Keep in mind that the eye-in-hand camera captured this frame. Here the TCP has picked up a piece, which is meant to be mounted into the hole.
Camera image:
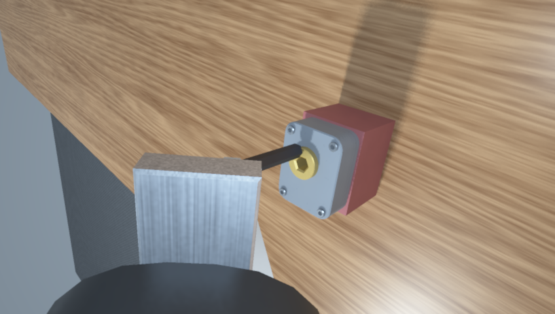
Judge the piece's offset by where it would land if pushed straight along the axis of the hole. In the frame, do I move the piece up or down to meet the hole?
down

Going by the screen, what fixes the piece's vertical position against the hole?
Bring it lower

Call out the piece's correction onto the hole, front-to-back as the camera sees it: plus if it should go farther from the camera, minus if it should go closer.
+2.8 mm
